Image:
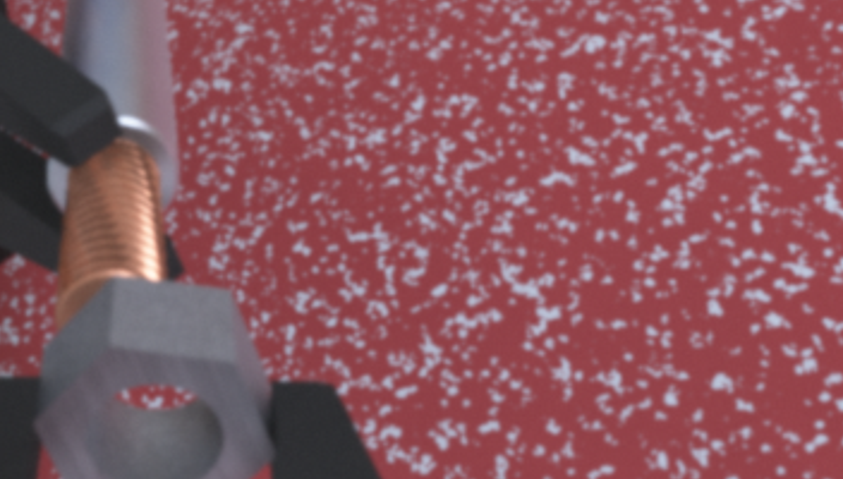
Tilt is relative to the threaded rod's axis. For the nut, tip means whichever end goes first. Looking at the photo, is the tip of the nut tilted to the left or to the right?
To the right.

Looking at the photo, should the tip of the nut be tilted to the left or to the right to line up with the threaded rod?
To the left.

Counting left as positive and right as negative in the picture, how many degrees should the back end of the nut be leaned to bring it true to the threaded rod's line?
-2°

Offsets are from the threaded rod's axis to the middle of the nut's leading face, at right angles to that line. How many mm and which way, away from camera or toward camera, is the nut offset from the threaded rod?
0.9 mm toward the camera.

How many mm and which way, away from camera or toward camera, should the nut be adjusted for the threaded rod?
0.9 mm away from the camera.

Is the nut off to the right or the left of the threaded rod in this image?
The right

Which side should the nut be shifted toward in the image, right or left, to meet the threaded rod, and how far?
Left, 4.5 mm

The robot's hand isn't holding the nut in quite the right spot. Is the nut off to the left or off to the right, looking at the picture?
It's off to the right.
